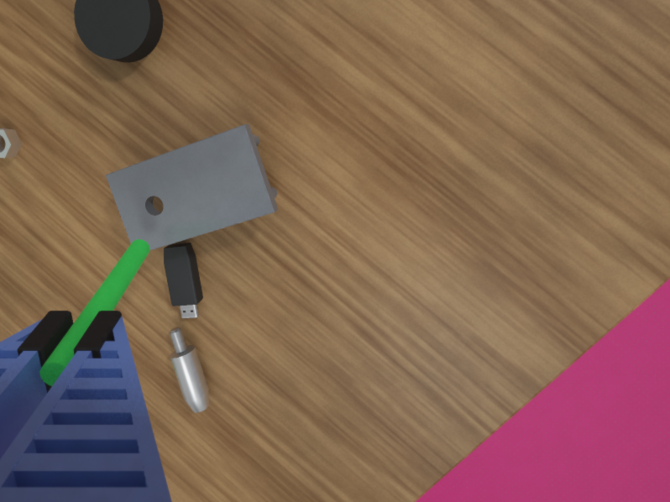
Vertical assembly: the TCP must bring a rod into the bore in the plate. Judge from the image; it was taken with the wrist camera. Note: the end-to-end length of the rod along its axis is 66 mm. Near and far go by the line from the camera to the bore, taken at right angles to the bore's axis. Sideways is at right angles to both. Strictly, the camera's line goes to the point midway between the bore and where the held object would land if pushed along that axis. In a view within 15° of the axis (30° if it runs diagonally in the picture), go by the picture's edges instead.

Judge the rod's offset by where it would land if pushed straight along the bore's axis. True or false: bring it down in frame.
False
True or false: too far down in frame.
True
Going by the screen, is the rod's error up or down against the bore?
The error is down on the screen.
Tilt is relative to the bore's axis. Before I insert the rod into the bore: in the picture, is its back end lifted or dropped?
Dropped
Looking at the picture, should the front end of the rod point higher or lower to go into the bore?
lower
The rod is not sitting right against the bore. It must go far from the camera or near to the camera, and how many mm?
Near to the camera, by 6.2 mm.
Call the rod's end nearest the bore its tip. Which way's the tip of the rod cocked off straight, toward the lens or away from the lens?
Away
